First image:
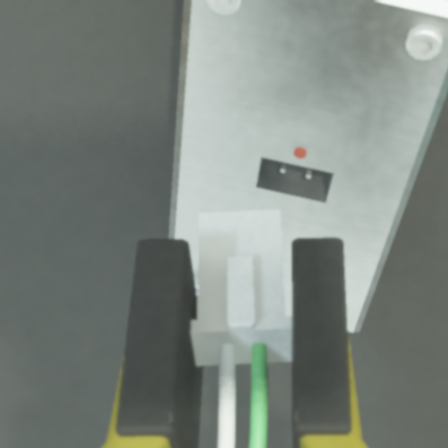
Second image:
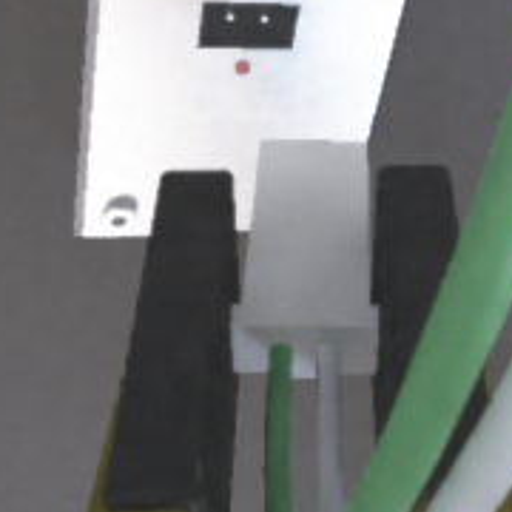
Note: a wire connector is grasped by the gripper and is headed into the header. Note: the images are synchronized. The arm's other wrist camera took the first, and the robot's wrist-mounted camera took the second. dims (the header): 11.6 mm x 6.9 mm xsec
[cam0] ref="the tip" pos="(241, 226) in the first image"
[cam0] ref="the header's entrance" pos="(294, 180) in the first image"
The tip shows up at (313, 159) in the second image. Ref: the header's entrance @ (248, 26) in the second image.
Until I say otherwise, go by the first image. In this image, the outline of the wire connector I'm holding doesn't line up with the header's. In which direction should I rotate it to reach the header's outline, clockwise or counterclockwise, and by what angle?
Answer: Clockwise, 10°.

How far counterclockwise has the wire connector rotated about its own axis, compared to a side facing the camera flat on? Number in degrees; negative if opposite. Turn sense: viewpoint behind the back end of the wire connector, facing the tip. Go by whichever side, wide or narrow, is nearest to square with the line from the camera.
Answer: +3

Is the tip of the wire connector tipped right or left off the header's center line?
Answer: Left

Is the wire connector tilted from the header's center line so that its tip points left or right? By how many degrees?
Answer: Left, 11°

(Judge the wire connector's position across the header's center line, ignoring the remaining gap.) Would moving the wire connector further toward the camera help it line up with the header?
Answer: No

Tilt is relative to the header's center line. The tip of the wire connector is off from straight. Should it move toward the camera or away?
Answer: toward

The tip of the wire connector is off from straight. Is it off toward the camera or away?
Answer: away
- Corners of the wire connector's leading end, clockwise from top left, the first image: (199, 211), (280, 207), (281, 240), (203, 244)
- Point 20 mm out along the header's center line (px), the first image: (273, 278)
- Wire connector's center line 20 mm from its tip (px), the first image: (243, 336)
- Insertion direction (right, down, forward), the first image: [0.16, -0.81, 0.56]
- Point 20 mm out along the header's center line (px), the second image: (270, 150)
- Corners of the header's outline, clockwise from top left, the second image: (202, 1), (301, 4), (292, 49), (196, 48)
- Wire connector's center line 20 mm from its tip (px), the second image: (305, 331)
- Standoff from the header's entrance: 0.016 m
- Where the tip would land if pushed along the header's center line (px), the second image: (292, 61)
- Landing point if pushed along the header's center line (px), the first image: (260, 147)
